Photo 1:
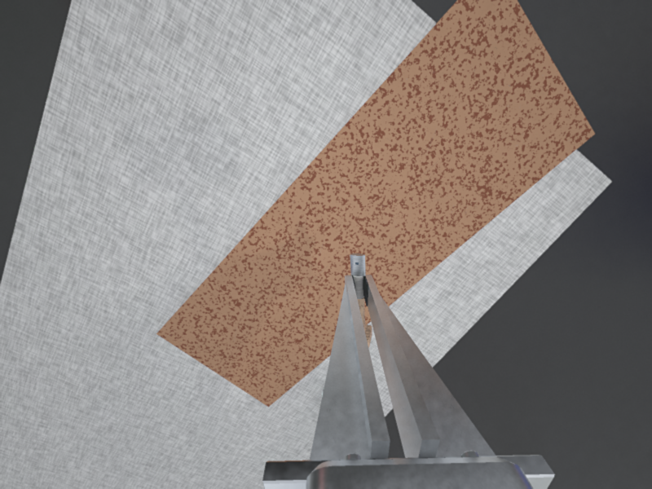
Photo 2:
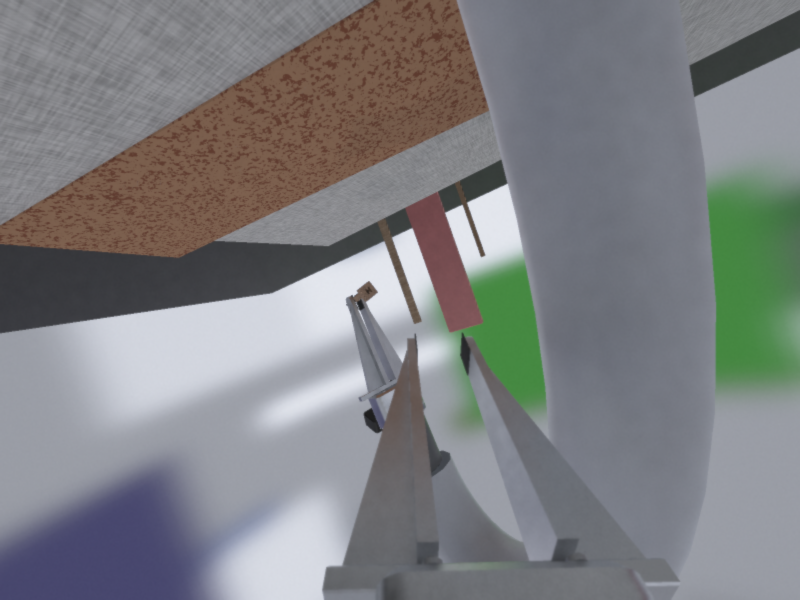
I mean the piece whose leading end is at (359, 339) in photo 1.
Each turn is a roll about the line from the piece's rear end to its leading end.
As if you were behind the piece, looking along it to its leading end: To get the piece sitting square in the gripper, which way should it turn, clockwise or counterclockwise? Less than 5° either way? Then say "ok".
Counterclockwise

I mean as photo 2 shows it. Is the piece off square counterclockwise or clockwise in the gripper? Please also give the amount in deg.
19° counterclockwise

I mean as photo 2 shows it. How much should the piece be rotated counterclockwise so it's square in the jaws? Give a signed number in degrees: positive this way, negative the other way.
-19
